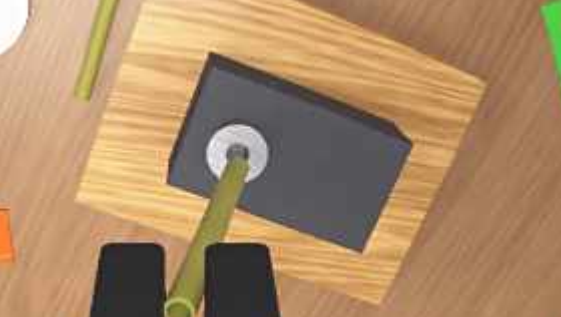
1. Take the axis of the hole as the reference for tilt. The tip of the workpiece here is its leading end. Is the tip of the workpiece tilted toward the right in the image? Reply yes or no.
yes
